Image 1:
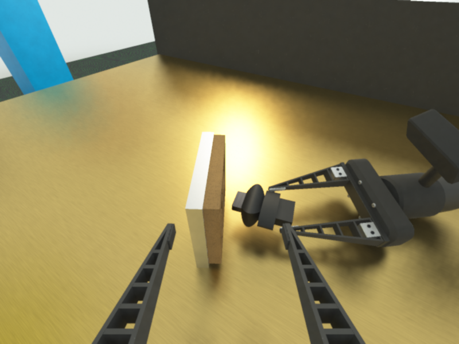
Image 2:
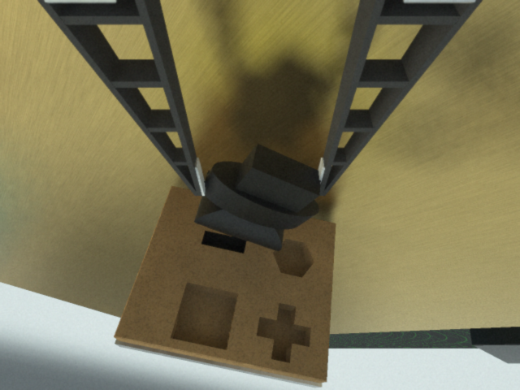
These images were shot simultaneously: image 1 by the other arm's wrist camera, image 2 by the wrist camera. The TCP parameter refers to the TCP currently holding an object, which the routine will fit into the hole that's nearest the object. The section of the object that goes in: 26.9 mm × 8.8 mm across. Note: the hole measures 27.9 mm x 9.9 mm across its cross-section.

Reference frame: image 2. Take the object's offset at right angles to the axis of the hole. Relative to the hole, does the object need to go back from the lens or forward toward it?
Forward toward the lens, 3.4 mm.
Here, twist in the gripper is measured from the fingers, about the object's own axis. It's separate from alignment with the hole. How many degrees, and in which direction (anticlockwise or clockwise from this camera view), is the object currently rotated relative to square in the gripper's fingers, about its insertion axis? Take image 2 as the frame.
10°, clockwise
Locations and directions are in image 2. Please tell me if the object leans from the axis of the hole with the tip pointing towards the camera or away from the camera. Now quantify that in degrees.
2° away
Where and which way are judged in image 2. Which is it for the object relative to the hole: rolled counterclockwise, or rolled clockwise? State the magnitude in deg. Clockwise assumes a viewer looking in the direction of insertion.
1° counterclockwise
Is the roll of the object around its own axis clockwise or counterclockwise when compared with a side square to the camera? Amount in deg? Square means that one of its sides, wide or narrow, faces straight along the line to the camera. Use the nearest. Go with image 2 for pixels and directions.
29° counterclockwise
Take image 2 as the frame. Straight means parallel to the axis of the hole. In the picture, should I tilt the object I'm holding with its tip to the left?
No
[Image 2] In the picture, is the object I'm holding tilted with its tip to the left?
Yes
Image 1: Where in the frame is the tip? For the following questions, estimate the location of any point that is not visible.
(234, 200)
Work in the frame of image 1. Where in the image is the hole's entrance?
(224, 197)
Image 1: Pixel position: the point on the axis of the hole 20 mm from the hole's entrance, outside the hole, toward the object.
(239, 197)
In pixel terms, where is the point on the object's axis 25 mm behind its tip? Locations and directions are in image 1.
(253, 204)
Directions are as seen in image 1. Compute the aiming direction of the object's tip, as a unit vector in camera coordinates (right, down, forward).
[-0.95, -0.21, 0.24]
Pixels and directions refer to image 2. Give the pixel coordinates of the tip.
(228, 228)
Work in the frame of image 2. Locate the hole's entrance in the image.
(224, 241)
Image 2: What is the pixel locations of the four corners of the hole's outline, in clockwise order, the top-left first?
(205, 230), (246, 239), (243, 253), (201, 244)
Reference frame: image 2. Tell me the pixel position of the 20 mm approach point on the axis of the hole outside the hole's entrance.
(226, 228)
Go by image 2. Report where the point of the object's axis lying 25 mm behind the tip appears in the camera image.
(244, 213)
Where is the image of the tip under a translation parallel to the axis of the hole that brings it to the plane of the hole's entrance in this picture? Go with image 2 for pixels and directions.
(227, 237)
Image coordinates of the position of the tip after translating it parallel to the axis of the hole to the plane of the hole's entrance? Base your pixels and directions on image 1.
(224, 199)
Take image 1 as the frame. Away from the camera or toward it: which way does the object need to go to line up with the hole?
toward
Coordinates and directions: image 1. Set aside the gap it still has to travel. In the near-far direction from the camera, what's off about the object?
It's too far from the camera.
